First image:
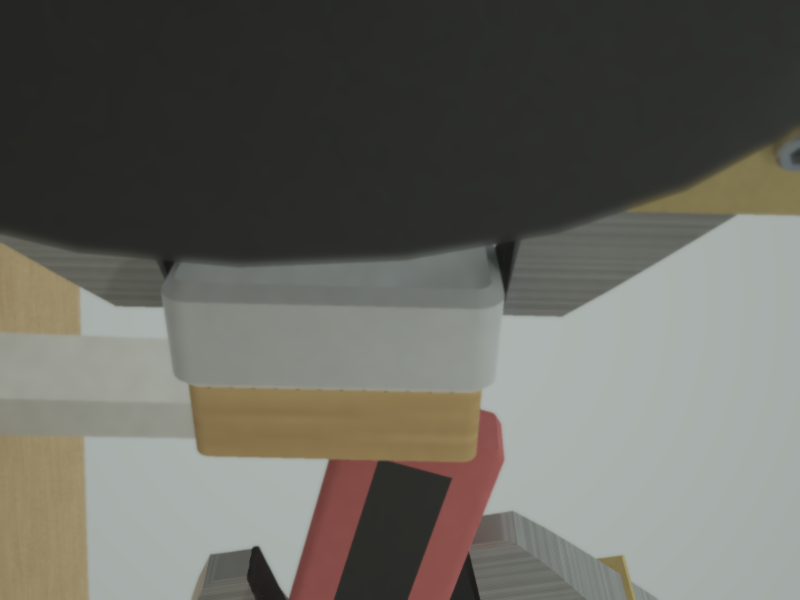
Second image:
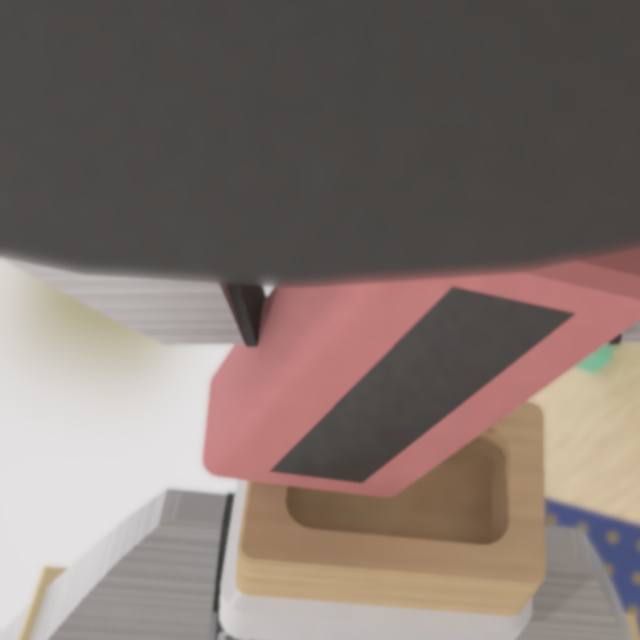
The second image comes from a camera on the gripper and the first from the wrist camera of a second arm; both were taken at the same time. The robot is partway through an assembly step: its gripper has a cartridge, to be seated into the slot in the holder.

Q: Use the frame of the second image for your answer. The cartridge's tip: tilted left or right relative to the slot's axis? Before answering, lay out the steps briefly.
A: Tip at (304, 438)
30 mm back along its center line: (411, 331)
If it were straight, that would be at (332, 284)
The difference has a component of 88.4 px right
At about 11.49 px/mm, that's 88.4 / 11.49 = 7.7 mm
Its rear end leans asin(7.7 / 30) = 15° that way, so its tip points left
So: Left
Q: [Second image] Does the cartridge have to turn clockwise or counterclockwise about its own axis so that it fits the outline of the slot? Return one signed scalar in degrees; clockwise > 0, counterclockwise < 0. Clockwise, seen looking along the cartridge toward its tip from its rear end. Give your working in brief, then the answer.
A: Across its tip, its midline runs from (214, 425) to (388, 449)
Matched to the slot, that would run from (215, 418) to (388, 455)
So it's rolled about 4° counterclockwise
So: +4
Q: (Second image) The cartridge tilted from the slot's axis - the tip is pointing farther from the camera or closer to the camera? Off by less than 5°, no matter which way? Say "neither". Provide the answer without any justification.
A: neither
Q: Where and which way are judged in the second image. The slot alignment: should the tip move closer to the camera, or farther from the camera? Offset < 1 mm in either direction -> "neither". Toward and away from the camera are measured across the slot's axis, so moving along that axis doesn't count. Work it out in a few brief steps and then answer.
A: The second image: tip at (304, 438), slot at (402, 474)
The first image: tip at (427, 412), slot at (342, 401)
Let g be the gap along the axis, d the offset away from the second image's camera, and s the offset to the right in the second image
s ≈ -11.5 mm
In the second image it looks 0.3 mm out along the axis: 0.44 g + 0.89 d + 0.09 s = 0.3
In the first image it looks 1.8 mm out along the axis: 0.8 g - 0.6 d + 0.05 s = 1.8
Solving: g = 3.0 mm, d = 0.0 mm
So: neither
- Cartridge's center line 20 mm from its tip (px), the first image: (389, 526)
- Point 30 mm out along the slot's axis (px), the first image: (345, 561)
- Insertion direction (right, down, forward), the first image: [0.02, -0.86, -0.50]
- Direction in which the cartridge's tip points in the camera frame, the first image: [0.27, -0.88, -0.40]
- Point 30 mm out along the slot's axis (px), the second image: (452, 336)
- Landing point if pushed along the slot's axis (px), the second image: (302, 449)
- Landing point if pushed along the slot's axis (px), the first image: (428, 395)
